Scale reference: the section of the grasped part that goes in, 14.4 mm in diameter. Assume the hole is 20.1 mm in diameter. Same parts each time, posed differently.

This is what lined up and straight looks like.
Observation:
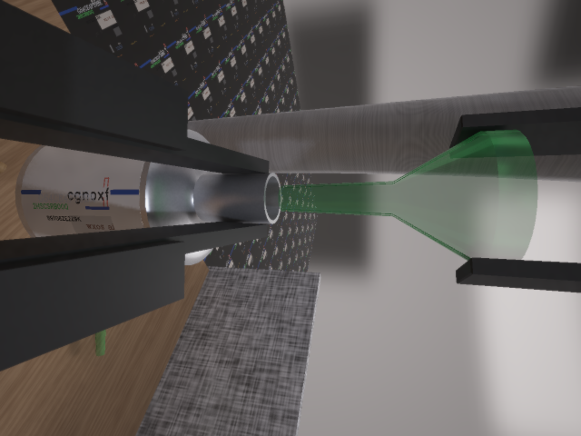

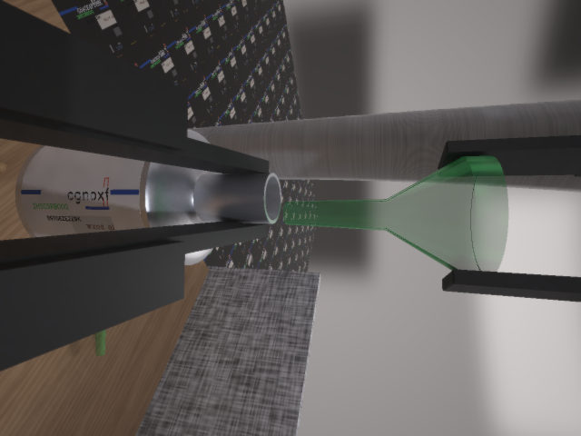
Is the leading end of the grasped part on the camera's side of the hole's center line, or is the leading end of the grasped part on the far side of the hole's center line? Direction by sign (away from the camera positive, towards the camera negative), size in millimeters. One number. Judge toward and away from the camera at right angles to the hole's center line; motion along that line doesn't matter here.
15
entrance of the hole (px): [273, 198]

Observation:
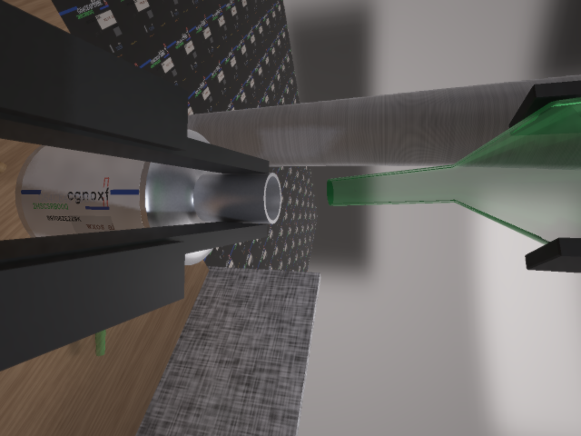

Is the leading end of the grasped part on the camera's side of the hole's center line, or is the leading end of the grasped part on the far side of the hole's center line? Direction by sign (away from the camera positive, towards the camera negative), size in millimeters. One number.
-2
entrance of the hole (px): [273, 198]

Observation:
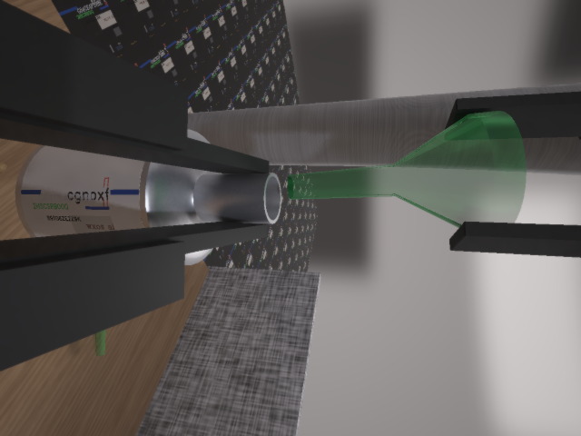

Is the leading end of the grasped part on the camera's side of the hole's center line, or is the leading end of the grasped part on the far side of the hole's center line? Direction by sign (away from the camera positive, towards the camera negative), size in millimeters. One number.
9
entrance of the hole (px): [273, 198]

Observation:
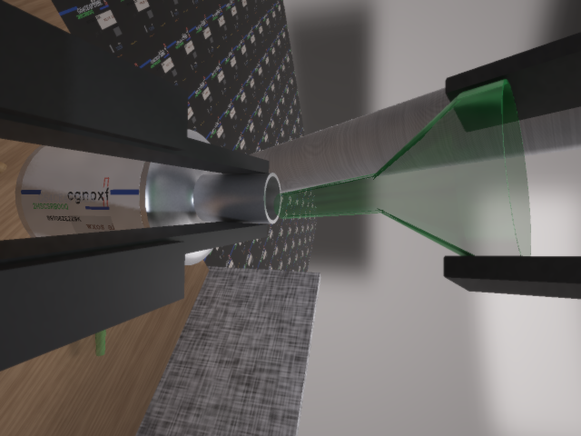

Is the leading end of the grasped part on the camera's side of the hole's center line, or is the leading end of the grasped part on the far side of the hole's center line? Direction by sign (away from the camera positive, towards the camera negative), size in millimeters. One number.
1
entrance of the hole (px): [273, 198]

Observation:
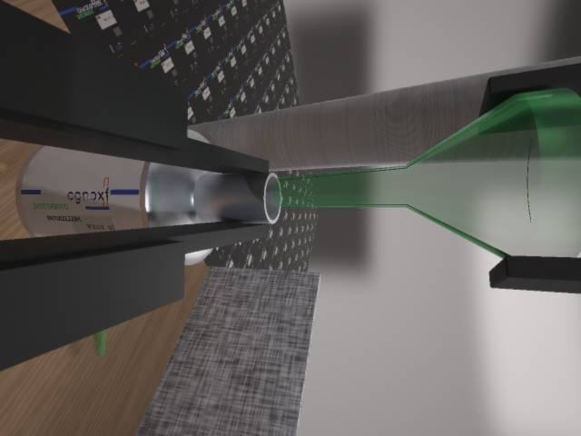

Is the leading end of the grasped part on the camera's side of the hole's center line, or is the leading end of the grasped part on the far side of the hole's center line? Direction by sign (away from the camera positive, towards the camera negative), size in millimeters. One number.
-16
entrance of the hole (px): [273, 198]

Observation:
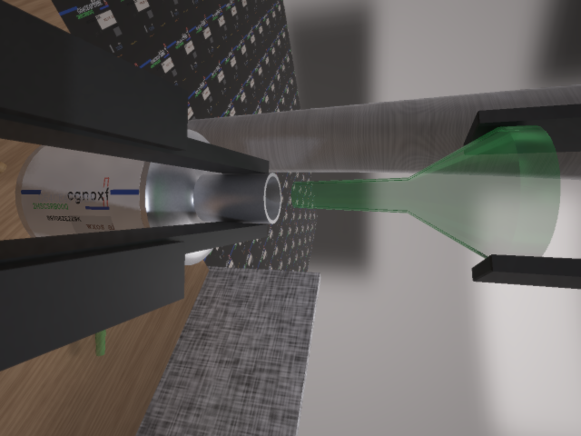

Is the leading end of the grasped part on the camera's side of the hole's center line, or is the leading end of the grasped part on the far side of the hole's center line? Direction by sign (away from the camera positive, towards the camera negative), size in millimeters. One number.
0
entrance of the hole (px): [273, 198]

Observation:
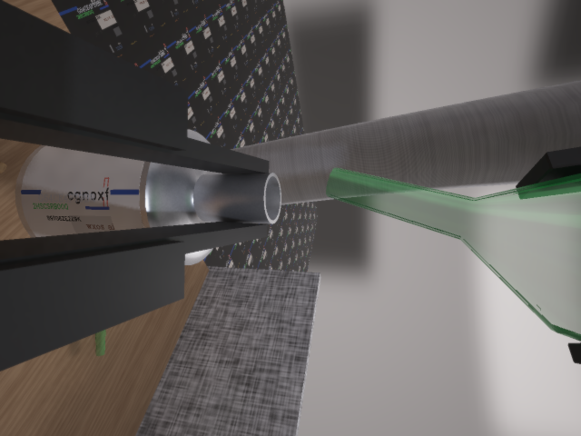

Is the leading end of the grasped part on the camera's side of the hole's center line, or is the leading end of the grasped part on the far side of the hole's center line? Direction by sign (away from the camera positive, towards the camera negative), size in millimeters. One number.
-15
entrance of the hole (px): [273, 198]
